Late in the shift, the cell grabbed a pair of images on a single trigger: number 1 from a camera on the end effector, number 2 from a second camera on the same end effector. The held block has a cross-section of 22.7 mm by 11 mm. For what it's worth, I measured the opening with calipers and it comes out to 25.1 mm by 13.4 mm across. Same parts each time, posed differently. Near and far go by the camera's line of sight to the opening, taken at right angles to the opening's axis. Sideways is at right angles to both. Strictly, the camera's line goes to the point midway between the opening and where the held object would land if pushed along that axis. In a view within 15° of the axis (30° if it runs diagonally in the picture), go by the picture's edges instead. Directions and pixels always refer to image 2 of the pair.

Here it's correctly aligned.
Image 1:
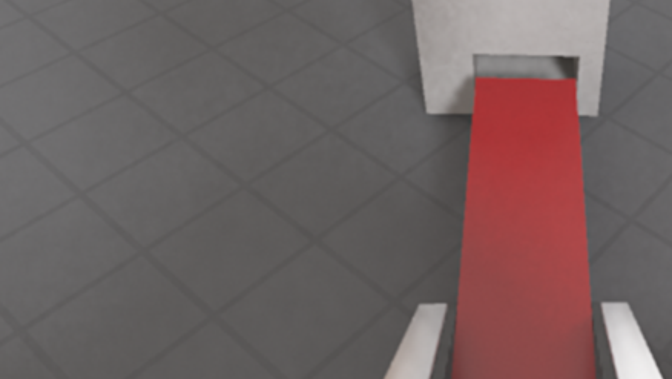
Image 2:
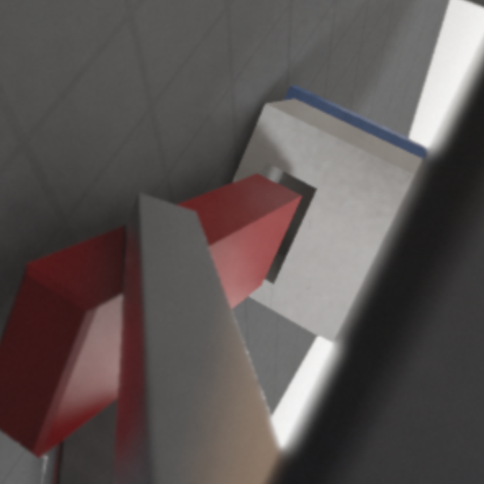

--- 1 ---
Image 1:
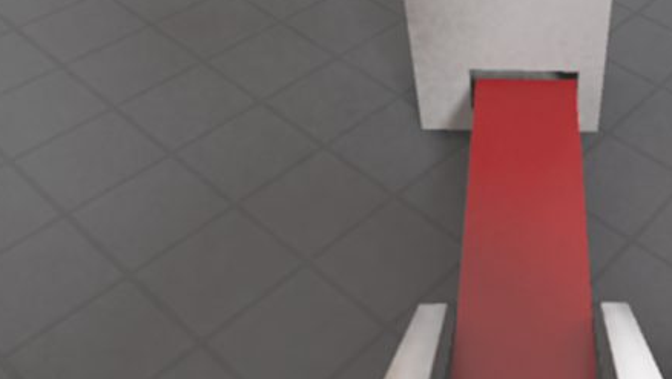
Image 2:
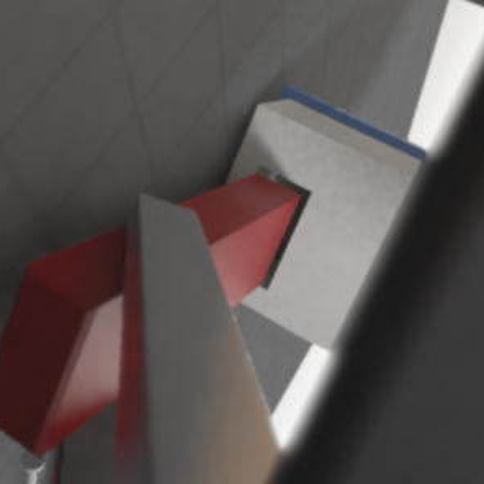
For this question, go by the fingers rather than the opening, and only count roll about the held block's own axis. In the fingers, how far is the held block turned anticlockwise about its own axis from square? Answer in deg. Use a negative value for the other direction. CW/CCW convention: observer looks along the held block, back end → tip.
0

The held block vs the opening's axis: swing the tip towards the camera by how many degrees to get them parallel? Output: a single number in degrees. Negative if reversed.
0

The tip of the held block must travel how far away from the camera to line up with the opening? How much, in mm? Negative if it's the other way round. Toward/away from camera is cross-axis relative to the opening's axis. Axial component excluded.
-0.7

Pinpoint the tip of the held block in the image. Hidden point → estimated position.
[259, 228]

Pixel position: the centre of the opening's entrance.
[263, 228]

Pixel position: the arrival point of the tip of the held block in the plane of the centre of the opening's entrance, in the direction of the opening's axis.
[260, 228]

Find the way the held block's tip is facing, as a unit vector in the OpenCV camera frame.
[0.40, -0.10, 0.91]

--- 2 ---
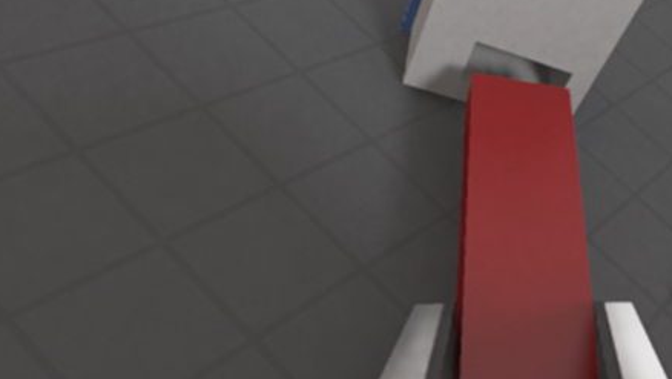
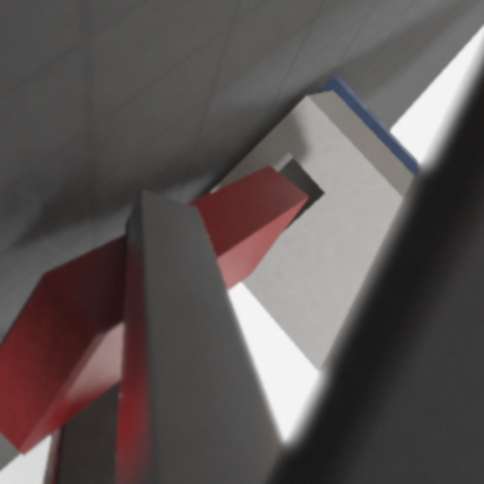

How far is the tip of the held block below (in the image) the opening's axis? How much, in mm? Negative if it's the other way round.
1.8

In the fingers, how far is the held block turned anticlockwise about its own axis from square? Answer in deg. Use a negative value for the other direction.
-12

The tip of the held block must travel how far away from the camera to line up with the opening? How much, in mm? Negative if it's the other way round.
0.8

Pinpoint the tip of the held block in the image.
[261, 219]

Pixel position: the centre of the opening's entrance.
[268, 206]

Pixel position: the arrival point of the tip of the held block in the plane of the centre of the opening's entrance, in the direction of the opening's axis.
[274, 211]

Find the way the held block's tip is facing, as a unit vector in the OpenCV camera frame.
[0.41, -0.13, 0.90]

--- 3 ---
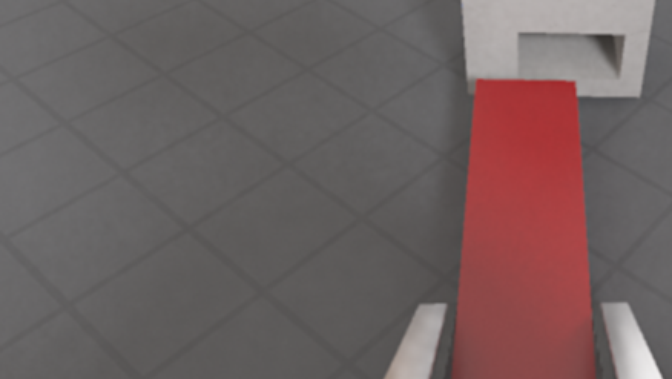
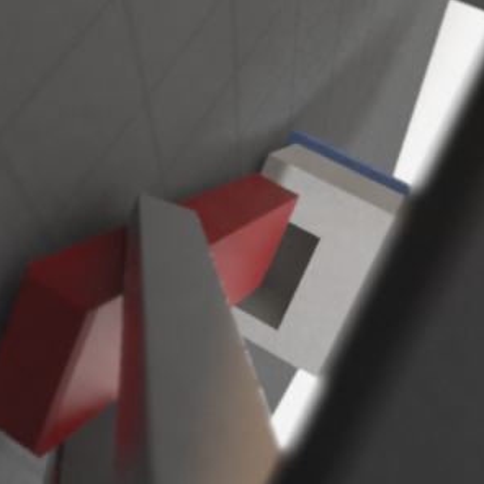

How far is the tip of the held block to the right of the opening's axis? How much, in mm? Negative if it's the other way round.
-0.9

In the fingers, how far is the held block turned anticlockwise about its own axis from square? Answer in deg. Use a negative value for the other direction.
0

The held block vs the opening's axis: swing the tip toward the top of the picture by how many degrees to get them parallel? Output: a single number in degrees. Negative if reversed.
0

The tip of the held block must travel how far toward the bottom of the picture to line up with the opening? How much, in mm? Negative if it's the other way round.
11.7

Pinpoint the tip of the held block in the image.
[259, 228]

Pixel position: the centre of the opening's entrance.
[273, 271]

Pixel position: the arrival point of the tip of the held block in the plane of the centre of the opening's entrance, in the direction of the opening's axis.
[270, 221]

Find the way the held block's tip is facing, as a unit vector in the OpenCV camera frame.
[0.40, -0.10, 0.91]
